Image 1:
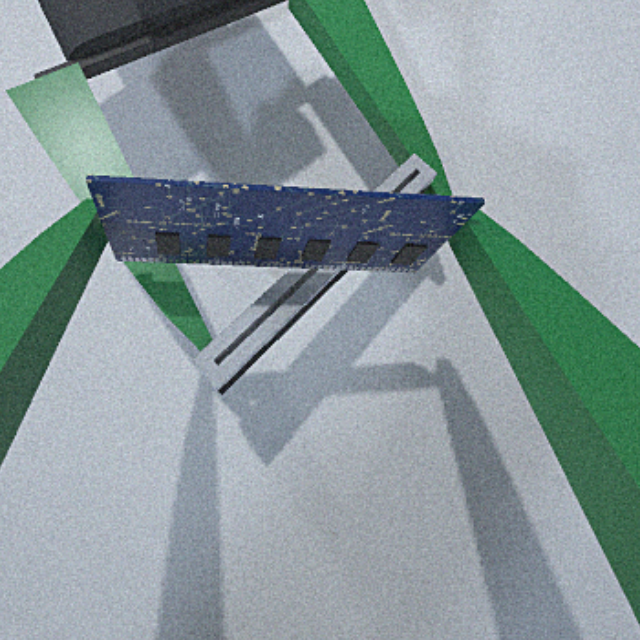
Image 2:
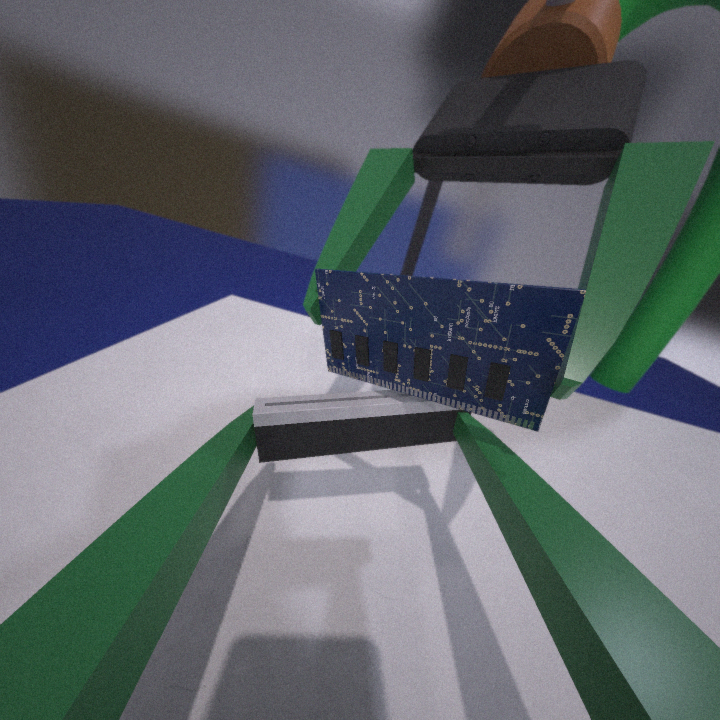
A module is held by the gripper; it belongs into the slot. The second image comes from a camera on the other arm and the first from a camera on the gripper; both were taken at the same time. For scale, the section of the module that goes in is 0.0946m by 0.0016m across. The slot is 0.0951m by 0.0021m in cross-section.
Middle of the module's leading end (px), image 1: (270, 264)
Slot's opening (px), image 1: (327, 257)
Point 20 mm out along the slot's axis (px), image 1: (334, 238)
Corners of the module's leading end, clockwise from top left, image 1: (125, 256), (406, 268), (407, 272), (124, 261)
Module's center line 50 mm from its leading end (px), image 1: (293, 192)
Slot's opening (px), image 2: (371, 397)
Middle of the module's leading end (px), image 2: (414, 395)
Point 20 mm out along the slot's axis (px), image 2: (375, 360)
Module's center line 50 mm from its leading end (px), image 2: (420, 281)
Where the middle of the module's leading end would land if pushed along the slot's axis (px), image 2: (412, 407)
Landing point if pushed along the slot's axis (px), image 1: (269, 270)
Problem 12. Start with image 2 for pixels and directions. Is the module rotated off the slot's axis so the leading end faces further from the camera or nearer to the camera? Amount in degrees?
Further, 2°
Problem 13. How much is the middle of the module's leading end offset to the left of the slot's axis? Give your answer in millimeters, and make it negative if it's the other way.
-19.3
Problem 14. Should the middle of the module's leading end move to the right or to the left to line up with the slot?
Left
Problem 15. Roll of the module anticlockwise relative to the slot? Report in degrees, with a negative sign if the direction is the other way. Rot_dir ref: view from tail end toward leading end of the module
-43
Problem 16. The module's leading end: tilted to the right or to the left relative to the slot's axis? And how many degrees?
Right, 7°
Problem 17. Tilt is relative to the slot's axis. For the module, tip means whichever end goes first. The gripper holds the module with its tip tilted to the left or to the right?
The tip is tilted to the right.
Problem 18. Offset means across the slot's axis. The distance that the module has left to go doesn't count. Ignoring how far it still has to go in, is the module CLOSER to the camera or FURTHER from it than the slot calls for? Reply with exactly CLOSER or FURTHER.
CLOSER
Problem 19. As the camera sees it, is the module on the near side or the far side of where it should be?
the near side
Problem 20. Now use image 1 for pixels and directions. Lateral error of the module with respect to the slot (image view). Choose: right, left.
Left
